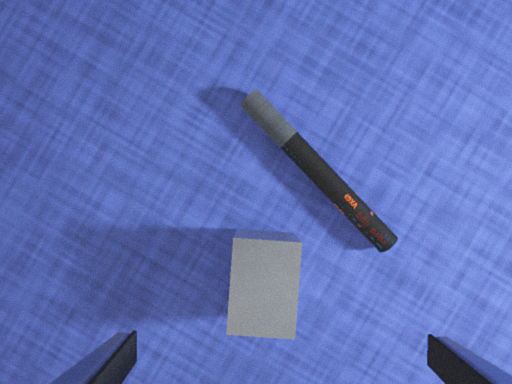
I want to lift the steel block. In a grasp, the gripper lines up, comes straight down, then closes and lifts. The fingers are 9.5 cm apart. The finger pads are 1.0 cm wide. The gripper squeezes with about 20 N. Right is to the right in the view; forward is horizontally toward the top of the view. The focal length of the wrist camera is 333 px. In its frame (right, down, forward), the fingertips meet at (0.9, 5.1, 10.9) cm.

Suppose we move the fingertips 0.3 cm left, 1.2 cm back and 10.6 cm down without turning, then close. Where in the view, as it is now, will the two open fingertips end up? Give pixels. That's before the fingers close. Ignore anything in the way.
(189, 286) and (336, 288)

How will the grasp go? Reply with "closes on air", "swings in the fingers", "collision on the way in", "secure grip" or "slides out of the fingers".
secure grip

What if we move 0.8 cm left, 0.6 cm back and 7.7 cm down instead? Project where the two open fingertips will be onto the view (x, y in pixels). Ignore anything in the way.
(171, 291) and (341, 293)

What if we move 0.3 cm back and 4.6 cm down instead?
(171, 305) and (376, 308)

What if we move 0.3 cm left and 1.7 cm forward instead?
(129, 294) and (419, 297)

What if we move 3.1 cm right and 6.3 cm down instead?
(239, 288) and (422, 290)

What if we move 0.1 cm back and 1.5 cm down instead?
(151, 328) and (405, 331)

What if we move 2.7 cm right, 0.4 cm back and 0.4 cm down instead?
(219, 351) and (498, 354)
